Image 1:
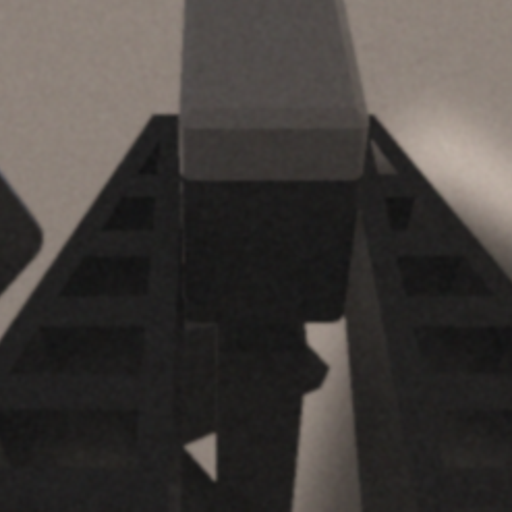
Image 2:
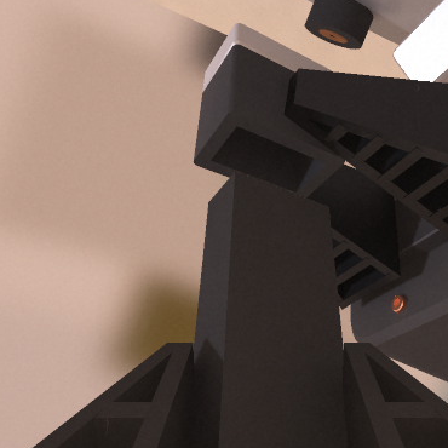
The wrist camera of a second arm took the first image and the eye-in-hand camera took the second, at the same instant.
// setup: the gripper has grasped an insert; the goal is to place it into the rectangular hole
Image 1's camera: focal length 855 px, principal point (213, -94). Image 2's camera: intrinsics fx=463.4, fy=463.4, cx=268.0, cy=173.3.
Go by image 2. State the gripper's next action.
It's lined up and straight, so guide it straight in.
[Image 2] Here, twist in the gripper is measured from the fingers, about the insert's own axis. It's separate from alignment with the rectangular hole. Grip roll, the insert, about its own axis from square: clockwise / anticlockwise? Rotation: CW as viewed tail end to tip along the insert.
clockwise
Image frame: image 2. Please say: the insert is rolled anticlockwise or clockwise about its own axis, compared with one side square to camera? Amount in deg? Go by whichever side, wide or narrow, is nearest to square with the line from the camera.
31° clockwise
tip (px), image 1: (258, 269)
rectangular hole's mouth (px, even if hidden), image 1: (259, 218)
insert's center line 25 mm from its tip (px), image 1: (254, 366)
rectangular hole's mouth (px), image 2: (269, 162)
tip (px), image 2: (269, 200)
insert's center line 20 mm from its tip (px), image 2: (269, 282)
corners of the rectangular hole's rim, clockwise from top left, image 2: (237, 126), (327, 163), (296, 192), (210, 160)
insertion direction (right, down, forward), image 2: [0.00, -0.77, 0.64]
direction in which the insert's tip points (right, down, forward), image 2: [0.00, -0.77, 0.64]
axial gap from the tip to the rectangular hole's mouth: 11.1 mm
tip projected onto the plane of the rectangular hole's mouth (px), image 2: (268, 162)
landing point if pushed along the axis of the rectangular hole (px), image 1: (261, 218)
